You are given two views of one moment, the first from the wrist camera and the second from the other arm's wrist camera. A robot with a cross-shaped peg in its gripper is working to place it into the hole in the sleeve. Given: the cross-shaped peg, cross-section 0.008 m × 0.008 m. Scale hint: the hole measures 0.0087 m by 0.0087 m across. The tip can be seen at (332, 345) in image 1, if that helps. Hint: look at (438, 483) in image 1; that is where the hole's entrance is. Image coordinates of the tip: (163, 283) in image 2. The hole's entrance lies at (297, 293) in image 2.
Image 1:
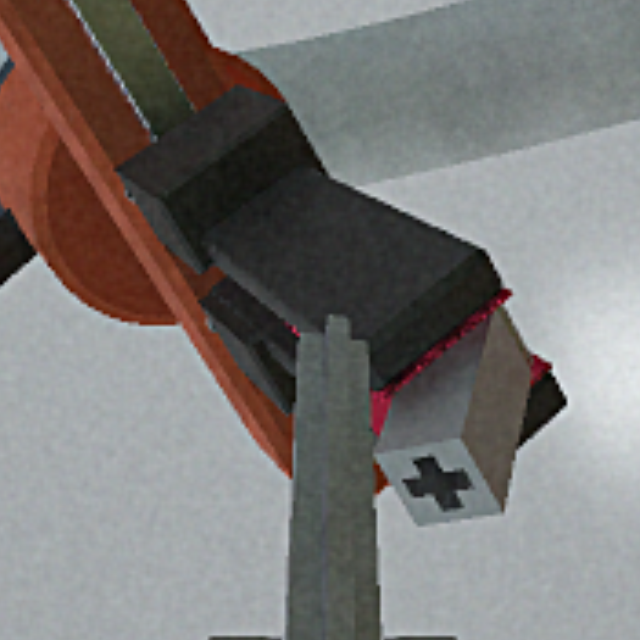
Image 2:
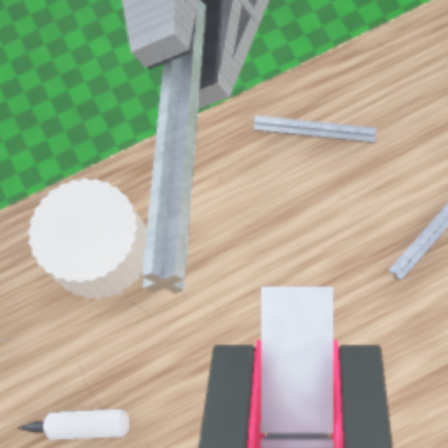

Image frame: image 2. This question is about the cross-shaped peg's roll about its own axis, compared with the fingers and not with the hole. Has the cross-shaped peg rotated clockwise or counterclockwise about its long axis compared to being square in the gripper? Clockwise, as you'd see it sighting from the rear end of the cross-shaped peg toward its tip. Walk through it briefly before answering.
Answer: Across its tip, its midline runs from (146, 274) to (179, 292)
Square in the fingers, that would run from (149, 273) to (176, 293)
So it's rolled about 9° clockwise
Answer: Clockwise

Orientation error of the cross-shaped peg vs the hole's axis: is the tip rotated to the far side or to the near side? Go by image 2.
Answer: Near side
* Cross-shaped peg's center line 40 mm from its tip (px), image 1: (332, 614)
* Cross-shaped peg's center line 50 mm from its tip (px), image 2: (183, 65)
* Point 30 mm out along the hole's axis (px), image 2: (297, 130)
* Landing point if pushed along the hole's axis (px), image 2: (163, 291)
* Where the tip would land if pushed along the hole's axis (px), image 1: (336, 337)
